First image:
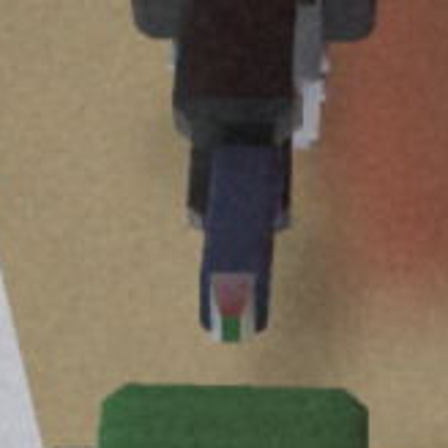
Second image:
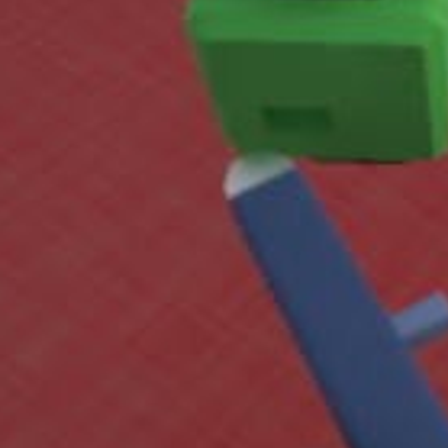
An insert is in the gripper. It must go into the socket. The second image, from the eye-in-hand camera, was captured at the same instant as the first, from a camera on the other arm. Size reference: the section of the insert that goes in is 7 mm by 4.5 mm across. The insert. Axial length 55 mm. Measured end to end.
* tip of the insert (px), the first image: x=230, y=329
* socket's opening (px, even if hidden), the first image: x=268, y=415
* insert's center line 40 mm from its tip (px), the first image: x=247, y=164
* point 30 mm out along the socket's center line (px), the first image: x=275, y=167
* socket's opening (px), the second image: x=298, y=120
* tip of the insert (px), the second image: x=248, y=161
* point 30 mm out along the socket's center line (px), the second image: x=262, y=382
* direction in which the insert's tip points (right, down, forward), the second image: [-0.49, -0.75, 0.44]
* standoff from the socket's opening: 7.8 mm
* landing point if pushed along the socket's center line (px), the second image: x=258, y=98
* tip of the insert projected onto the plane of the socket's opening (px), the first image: x=227, y=401
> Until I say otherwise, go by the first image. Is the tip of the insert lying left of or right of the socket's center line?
left
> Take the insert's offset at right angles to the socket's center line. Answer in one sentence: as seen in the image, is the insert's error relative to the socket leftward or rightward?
Its error is leftward.
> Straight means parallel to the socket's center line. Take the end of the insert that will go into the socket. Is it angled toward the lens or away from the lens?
Toward the lens
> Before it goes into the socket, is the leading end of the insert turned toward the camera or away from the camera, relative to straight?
toward
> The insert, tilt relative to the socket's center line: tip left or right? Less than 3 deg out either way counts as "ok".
ok
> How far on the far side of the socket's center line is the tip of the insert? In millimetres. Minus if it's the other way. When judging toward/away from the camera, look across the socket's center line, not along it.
-3.5
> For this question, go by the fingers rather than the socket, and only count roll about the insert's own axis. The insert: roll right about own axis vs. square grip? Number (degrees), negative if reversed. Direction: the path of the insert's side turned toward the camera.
0.0
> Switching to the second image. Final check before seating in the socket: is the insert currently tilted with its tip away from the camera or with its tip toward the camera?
It is tilted with its tip 8.1° away from the camera.
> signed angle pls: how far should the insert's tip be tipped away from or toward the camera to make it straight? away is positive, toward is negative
-8.1°
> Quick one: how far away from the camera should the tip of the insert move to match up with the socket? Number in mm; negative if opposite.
3.0
